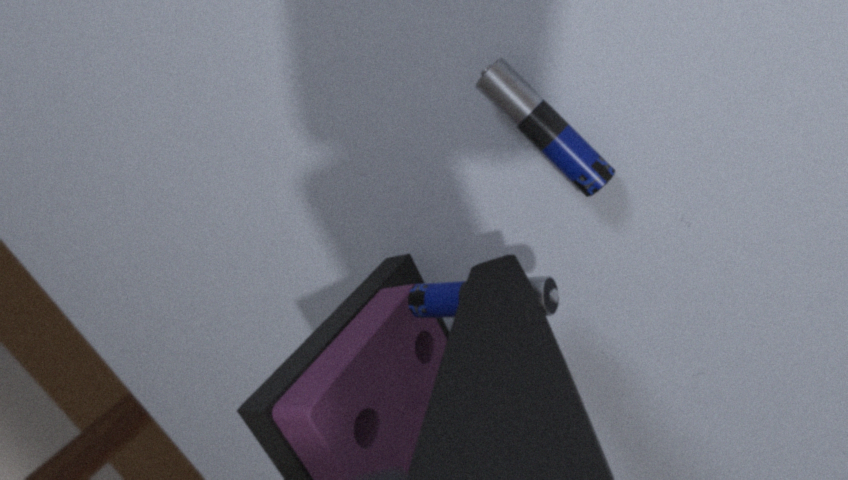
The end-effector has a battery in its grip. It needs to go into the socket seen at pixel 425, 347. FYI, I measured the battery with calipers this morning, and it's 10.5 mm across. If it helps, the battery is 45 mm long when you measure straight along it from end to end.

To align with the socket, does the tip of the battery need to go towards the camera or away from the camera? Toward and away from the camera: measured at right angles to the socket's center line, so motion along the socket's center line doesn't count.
away

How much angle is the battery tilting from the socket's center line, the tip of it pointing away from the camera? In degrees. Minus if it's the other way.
-2

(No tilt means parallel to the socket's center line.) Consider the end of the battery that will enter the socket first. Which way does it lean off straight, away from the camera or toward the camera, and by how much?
Toward the camera, 2°

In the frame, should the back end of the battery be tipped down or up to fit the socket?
up

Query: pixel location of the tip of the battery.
(417, 301)

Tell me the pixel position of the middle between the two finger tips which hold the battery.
(503, 286)

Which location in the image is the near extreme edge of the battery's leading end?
(407, 301)

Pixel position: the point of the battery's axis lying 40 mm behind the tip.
(537, 296)

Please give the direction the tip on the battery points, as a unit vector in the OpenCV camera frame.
[-0.81, 0.10, 0.58]

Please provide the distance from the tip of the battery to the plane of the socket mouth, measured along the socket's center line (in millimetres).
7.1 mm

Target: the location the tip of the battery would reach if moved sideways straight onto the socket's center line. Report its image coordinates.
(442, 346)

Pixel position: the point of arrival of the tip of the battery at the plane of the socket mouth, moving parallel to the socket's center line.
(400, 303)

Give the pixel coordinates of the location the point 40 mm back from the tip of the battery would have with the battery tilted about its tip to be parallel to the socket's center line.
(534, 286)
